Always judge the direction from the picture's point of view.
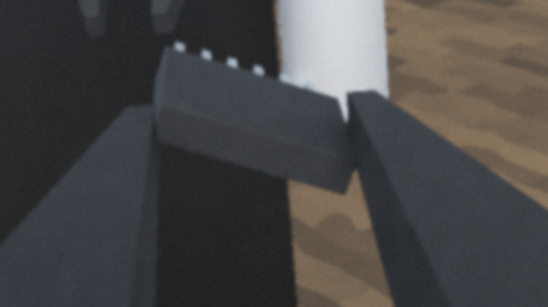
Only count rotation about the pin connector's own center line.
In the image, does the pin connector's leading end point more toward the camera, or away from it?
Away
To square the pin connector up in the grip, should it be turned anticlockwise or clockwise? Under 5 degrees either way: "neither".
Anticlockwise
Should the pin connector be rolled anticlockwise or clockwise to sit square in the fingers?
Anticlockwise
